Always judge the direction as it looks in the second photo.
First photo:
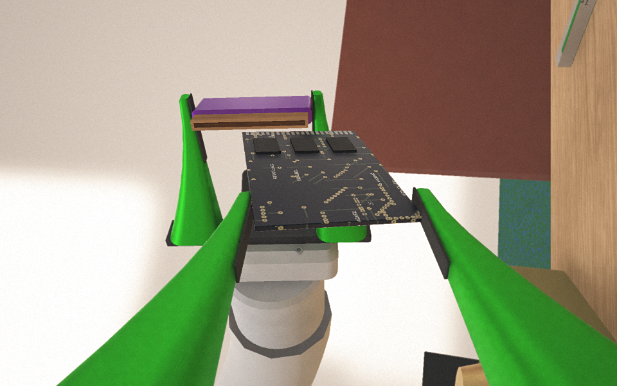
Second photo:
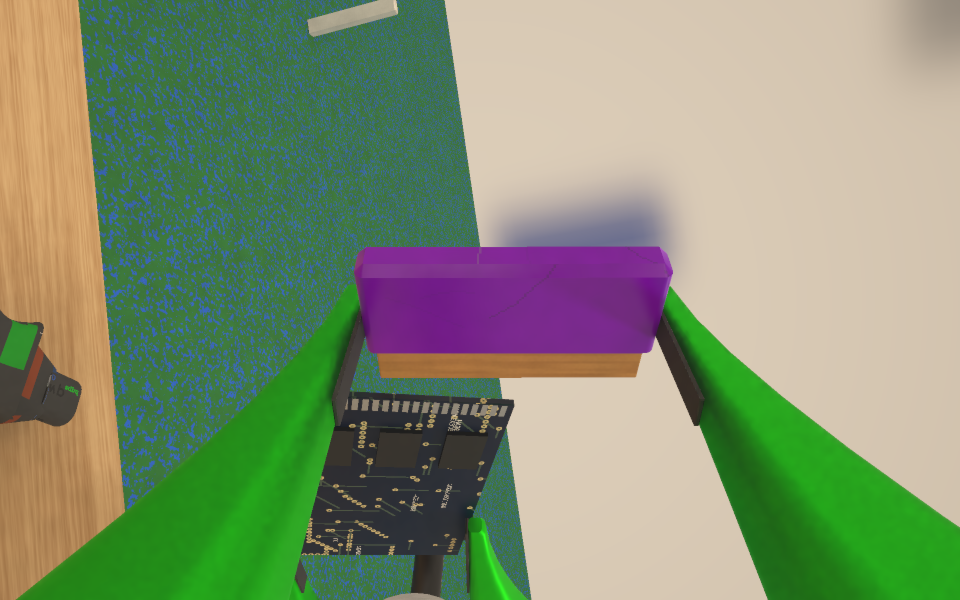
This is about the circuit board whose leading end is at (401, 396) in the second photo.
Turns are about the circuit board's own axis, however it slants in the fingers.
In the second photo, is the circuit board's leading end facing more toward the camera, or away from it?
Toward

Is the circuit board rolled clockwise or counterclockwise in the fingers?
Counterclockwise
